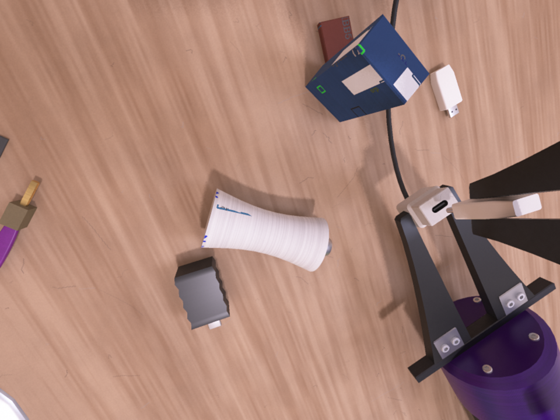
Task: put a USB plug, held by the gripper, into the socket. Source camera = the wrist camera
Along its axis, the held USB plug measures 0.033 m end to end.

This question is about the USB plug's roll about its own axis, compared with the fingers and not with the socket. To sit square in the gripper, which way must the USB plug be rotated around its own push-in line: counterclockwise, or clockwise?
It must be rotated clockwise, by 12 degrees.
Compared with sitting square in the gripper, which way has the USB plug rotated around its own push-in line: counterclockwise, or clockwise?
It has rotated counterclockwise, by 12 degrees.
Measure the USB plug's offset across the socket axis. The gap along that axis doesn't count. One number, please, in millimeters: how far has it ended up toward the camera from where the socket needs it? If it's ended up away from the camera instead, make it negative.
-2 mm
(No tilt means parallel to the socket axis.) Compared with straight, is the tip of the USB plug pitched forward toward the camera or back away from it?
The tip is pitched forward toward the camera.
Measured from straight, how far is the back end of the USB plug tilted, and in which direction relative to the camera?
9°, away from the camera
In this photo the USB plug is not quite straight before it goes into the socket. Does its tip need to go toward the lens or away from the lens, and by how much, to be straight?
Away from the lens, 9°
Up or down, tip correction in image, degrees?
Up 2°
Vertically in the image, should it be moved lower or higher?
Higher
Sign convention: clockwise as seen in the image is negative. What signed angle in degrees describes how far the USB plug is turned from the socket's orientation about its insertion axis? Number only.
-19
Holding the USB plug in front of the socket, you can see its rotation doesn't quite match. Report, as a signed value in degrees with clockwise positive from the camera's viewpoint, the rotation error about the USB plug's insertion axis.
+19 degrees
